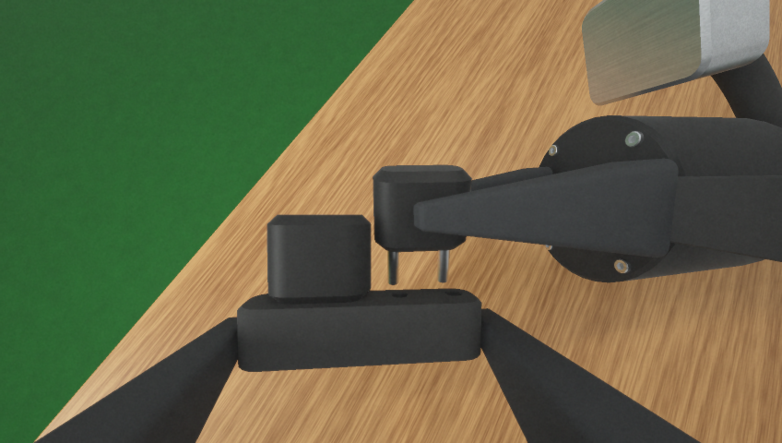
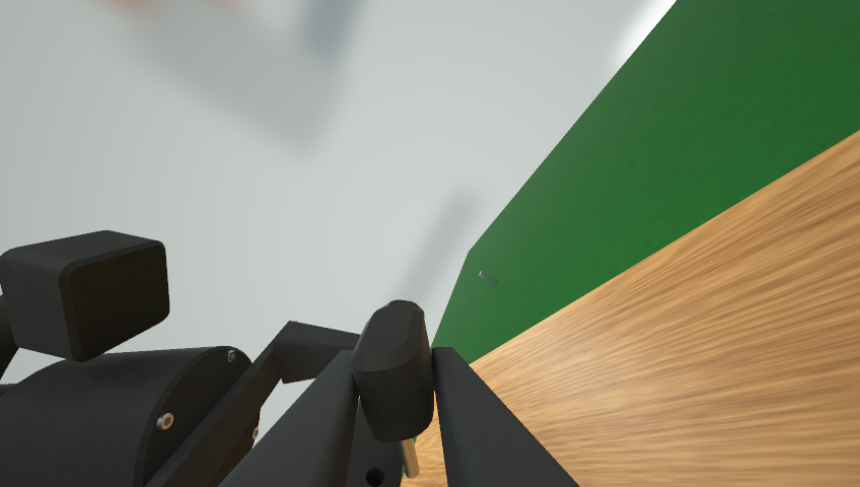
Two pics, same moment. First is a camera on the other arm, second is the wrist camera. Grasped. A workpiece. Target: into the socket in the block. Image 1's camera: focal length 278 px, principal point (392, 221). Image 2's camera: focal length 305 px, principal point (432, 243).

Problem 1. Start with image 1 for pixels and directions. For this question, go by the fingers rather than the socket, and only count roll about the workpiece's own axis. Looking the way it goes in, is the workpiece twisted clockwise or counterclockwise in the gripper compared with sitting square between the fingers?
It's twisted clockwise in the gripper.
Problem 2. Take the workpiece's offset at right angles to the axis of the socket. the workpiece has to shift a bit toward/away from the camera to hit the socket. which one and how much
toward, 10.3 mm
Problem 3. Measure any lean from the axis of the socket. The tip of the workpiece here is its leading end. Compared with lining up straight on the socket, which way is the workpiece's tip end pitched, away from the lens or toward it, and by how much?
Away from the lens, 17°
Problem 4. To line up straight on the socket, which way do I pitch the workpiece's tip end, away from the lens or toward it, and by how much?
Toward the lens, 17°
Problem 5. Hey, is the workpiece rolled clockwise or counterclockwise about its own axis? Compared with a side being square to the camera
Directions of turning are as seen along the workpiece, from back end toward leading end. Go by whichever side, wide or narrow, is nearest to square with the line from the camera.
Counterclockwise
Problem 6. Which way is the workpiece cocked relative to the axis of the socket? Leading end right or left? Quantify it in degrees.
Left, 2°
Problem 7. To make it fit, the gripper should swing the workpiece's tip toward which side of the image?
Right
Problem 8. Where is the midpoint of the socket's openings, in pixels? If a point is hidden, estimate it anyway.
(426, 294)
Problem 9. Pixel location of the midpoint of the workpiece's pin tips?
(417, 281)
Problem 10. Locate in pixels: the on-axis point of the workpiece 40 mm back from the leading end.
(421, 178)
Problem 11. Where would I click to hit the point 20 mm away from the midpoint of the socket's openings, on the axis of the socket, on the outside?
(427, 236)
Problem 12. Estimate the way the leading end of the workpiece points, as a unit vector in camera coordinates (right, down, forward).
[0.00, 0.94, 0.34]
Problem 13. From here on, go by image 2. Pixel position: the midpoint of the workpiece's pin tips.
(415, 443)
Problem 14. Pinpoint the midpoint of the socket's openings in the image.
(381, 446)
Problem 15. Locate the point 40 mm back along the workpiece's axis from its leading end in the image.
(390, 335)
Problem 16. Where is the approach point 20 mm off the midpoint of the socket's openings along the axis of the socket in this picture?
(387, 396)
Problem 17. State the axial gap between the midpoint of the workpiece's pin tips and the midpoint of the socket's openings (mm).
1.5 mm
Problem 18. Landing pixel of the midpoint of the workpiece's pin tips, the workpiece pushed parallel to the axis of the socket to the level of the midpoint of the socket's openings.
(414, 447)
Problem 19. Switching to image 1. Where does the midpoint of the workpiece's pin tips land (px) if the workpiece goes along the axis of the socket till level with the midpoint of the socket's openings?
(417, 285)
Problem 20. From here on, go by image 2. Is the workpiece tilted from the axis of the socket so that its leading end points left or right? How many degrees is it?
Right, 17°
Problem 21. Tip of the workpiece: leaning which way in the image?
Right
